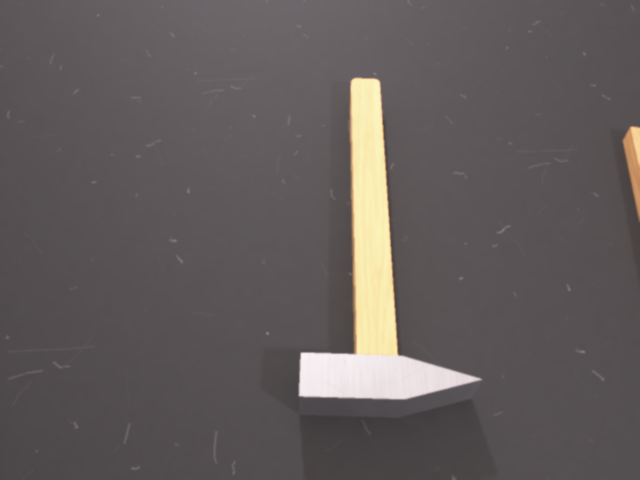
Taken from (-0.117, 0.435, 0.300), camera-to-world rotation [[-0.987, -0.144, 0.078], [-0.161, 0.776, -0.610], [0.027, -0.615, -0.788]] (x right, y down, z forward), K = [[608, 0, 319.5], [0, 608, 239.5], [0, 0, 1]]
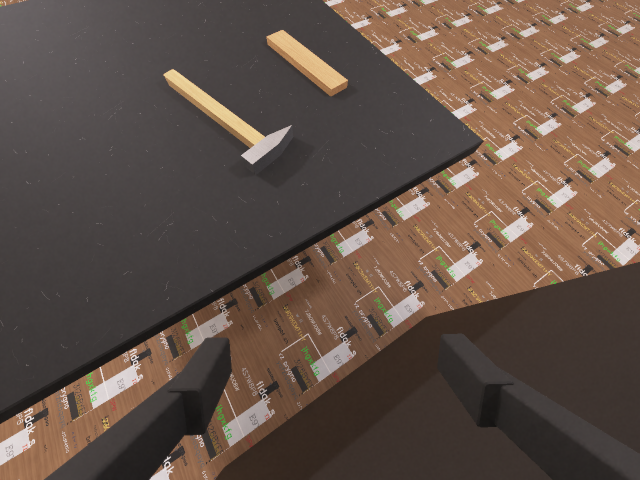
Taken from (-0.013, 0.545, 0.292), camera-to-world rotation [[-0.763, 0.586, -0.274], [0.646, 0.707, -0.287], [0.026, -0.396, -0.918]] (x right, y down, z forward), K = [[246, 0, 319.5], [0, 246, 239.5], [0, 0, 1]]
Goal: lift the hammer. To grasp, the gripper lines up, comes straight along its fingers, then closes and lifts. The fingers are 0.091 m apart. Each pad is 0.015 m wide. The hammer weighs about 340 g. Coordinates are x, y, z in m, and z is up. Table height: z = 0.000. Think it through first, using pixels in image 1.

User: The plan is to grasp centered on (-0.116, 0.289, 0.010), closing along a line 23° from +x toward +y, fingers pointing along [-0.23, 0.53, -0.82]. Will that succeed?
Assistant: Open fingertips: (263, 382) and (431, 346)
Their height above the table: 0.010 m
Way in: clear.
The fingers overlap it by 0.015 m from their tips.
Width at the pads: 0.055 m
Once gripped, the pads press on it about 15° from head-on.
Weight: about 340 g
Center of mass: (370, 353)
The pads can hold that.
Answer: Yes.
